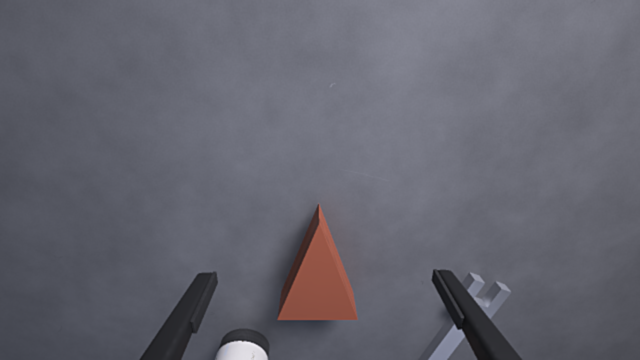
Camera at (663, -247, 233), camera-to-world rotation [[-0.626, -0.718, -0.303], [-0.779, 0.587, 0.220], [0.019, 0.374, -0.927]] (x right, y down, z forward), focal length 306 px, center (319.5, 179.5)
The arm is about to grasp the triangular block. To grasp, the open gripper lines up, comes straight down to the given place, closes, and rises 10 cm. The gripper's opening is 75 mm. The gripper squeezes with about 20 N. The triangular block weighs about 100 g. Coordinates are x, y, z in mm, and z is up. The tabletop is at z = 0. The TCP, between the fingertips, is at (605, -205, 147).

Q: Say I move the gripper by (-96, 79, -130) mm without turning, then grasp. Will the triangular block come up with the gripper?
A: Yes
